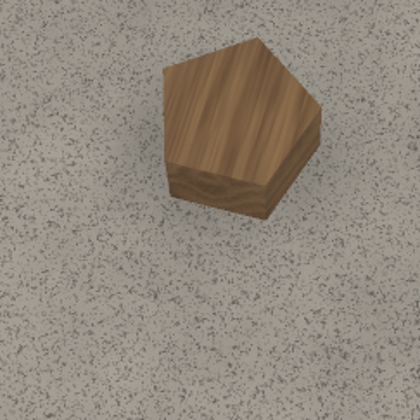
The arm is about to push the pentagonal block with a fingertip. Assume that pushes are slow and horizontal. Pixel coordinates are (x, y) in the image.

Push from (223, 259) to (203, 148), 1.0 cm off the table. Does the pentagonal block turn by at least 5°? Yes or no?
Yes
